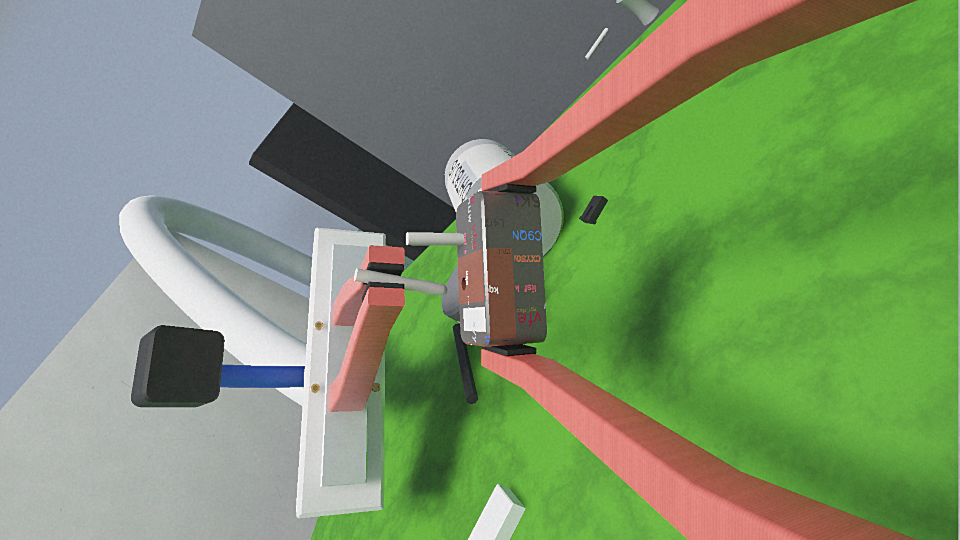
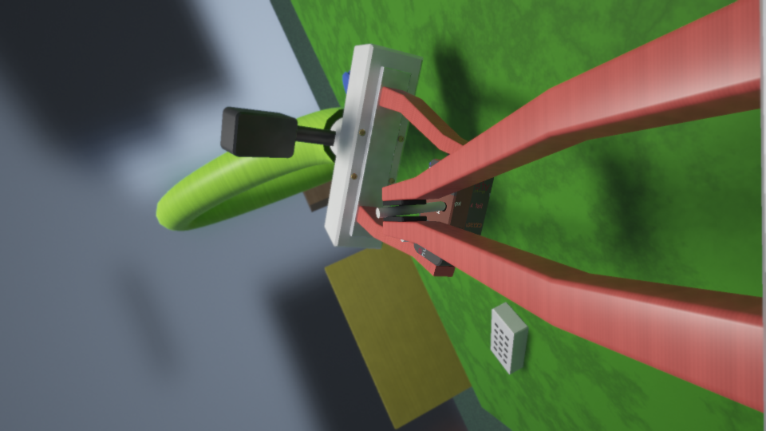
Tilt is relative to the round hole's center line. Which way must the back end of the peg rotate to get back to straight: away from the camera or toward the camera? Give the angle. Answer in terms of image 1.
Away from the camera, 4°

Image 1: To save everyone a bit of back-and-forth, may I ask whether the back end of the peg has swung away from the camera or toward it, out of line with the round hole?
Toward

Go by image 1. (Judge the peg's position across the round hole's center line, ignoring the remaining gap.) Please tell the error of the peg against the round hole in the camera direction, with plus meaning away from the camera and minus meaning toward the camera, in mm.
+6 mm

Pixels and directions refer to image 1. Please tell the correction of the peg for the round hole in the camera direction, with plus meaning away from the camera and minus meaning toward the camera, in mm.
-6 mm

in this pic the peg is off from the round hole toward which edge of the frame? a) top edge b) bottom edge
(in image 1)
b

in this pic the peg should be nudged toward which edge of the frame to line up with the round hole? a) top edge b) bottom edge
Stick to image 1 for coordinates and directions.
a

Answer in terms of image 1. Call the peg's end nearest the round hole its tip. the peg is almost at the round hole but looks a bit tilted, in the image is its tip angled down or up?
its tip is angled down.
